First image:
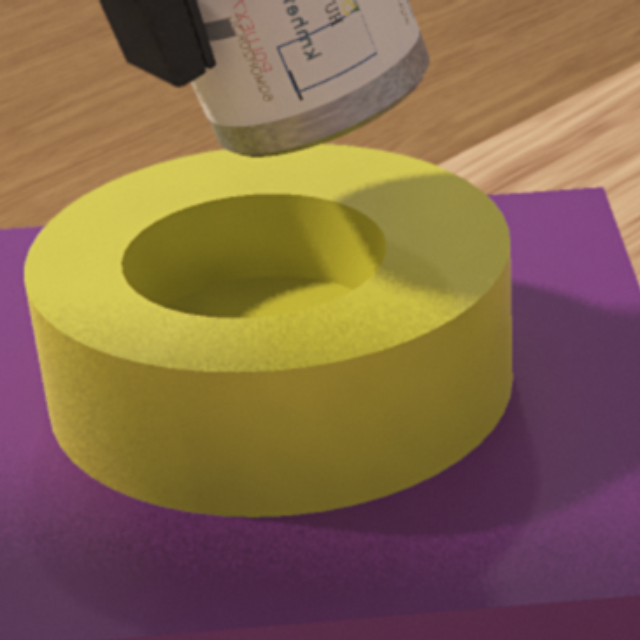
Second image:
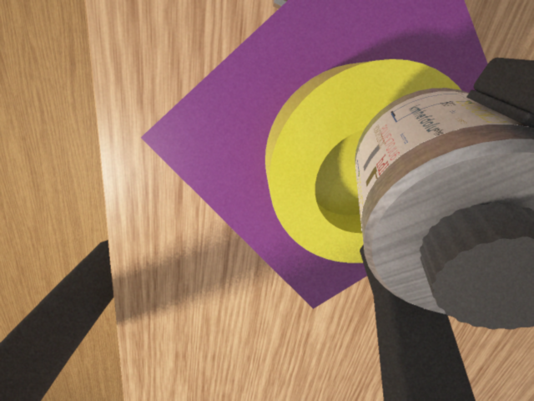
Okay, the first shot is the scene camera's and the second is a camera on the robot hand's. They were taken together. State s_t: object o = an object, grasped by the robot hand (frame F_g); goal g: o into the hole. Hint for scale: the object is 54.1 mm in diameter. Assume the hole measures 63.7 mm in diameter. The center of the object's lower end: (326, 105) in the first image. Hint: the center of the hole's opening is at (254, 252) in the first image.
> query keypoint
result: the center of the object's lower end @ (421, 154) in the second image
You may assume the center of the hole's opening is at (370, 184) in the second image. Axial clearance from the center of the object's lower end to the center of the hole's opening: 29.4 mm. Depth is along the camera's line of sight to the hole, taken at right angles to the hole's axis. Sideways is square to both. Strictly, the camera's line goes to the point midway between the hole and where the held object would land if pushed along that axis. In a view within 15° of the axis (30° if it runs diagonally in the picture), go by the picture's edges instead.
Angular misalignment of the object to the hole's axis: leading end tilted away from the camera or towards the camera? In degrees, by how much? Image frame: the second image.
Away, 10°
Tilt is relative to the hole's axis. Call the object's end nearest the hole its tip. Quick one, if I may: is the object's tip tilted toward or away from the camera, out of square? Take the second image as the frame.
Away
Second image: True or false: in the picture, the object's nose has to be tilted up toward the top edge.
False
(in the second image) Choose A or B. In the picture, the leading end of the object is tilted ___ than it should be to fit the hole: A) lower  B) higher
B
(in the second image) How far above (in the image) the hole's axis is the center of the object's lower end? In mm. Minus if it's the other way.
24.3
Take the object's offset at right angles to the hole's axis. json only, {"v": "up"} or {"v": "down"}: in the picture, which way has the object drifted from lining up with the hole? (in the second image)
{"v": "up"}
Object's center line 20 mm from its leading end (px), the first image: (294, 28)
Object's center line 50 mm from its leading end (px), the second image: (465, 223)
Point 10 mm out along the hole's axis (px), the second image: (378, 191)
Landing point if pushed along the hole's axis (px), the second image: (388, 140)
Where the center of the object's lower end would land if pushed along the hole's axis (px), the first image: (334, 216)
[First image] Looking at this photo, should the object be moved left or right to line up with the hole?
It should be moved left.
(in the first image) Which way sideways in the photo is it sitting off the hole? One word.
right
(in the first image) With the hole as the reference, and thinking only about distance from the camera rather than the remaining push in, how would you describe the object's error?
Further from the camera than the target
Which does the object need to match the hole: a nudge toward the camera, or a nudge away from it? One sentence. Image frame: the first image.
It needs a nudge toward the camera.
